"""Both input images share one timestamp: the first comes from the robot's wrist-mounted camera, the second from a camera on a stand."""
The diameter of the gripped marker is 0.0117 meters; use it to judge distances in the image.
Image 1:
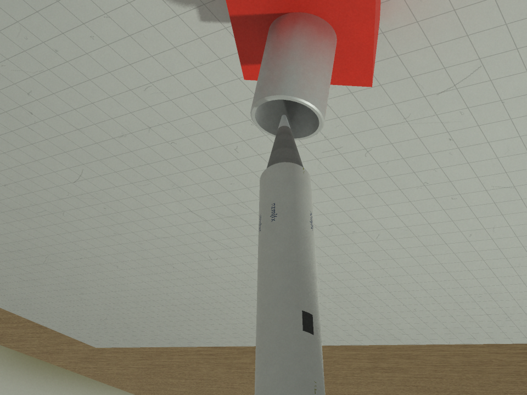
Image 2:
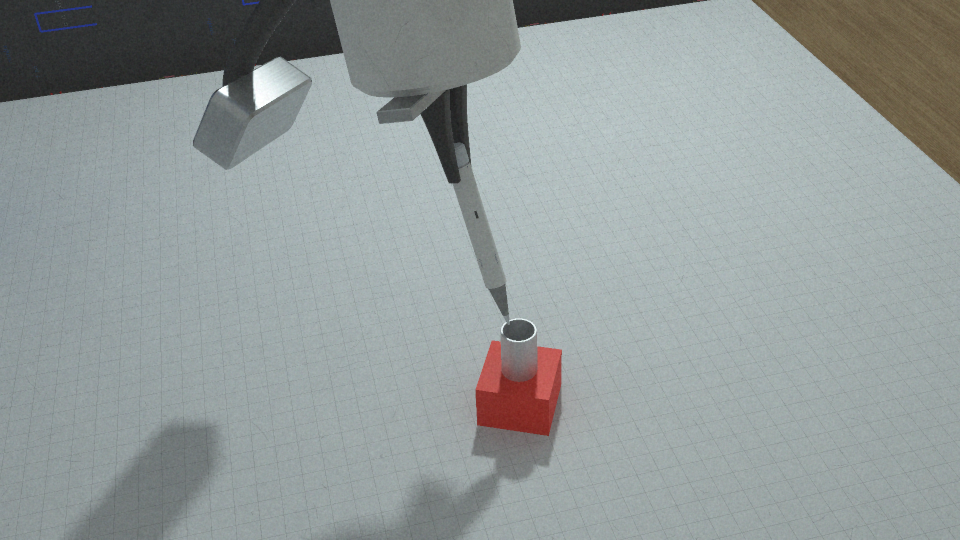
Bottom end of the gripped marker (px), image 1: (284, 116)
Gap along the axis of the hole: 0.0028 m
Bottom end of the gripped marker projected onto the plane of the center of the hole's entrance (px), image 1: (285, 107)
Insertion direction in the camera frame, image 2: [0.04, 0.78, 0.62]
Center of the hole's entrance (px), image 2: (518, 330)
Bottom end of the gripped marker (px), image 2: (508, 324)
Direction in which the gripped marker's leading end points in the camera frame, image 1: [0.01, -0.68, 0.73]
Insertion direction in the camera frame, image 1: [0.17, -0.87, 0.46]

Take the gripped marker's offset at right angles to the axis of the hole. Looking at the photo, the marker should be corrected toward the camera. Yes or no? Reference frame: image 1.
No

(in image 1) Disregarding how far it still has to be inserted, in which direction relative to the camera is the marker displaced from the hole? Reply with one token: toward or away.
toward
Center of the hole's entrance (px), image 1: (286, 119)
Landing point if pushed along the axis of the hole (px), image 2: (509, 328)
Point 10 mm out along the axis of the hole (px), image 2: (518, 316)

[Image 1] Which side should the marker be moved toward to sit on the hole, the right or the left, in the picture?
right

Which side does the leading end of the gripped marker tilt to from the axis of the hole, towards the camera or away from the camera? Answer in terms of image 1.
Away

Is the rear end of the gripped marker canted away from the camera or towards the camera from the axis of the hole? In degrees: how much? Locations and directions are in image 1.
Towards, 20°
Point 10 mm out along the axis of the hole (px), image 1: (280, 151)
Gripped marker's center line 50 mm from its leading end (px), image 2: (482, 241)
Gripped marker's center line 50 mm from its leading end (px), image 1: (287, 265)
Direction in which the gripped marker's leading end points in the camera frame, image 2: [0.28, 0.88, 0.37]

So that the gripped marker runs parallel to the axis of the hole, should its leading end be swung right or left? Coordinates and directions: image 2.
Left
